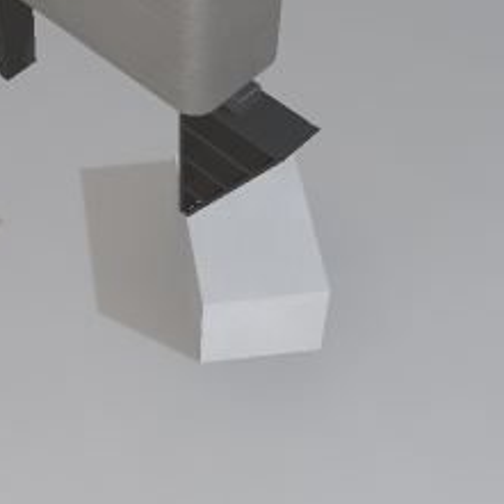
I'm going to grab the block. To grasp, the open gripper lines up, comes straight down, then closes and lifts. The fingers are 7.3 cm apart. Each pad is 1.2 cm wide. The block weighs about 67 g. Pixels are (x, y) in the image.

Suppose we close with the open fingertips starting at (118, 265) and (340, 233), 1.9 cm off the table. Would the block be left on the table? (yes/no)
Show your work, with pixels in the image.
Way in: clear.
The fingers overlap it by 1.3 cm from their tips.
Width at the pads: 3.9 cm
Once gripped, the pads press on it head-on.
Weight: about 67 g
Center of mass: (246, 250), 0.1 cm horizontally from the middle of where it's gripped
The pads can hold that.
Answer: no
